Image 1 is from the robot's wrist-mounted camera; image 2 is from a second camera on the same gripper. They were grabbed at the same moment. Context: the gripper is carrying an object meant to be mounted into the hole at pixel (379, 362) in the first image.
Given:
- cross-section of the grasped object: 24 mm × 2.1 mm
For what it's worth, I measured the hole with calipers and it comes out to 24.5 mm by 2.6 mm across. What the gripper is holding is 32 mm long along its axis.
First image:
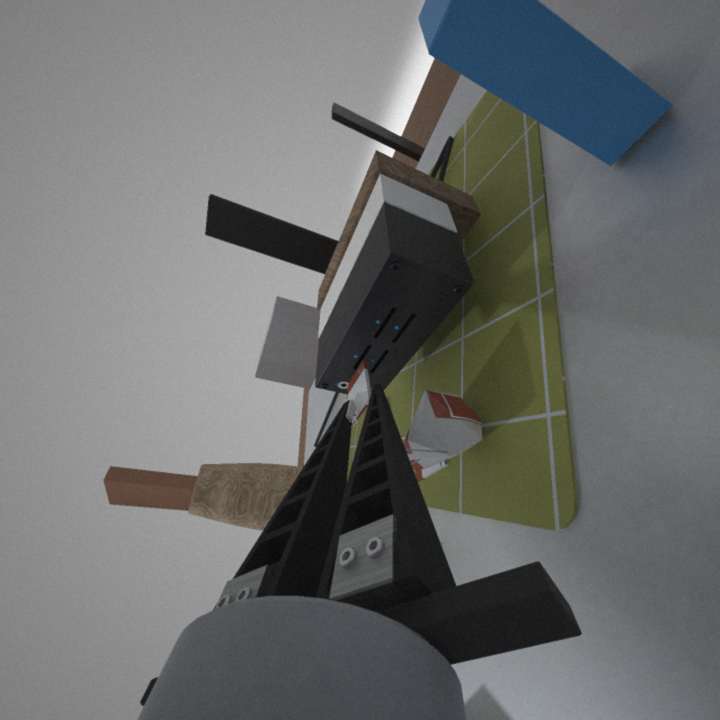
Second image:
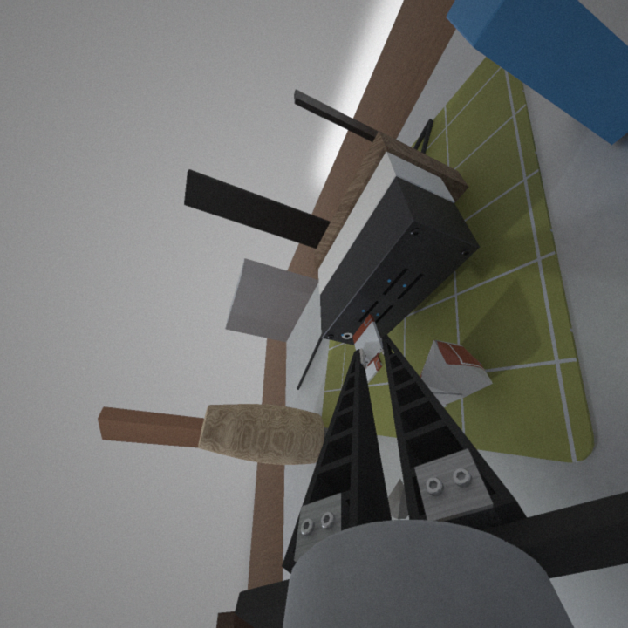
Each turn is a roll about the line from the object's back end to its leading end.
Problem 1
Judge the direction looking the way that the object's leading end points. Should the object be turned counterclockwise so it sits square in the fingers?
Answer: no

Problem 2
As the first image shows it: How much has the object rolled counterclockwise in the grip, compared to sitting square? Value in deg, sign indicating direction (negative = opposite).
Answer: 30

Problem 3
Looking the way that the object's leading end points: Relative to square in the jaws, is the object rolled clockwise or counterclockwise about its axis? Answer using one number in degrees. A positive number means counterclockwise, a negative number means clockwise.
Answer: 30
